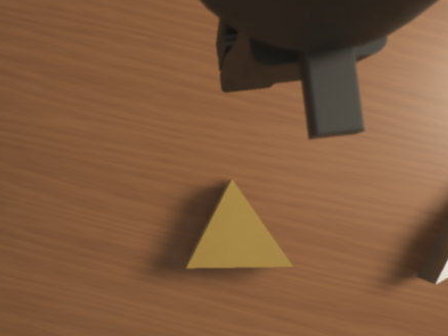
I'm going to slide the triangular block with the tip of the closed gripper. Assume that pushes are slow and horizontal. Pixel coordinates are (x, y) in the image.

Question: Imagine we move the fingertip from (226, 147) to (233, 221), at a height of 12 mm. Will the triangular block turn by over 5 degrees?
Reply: No
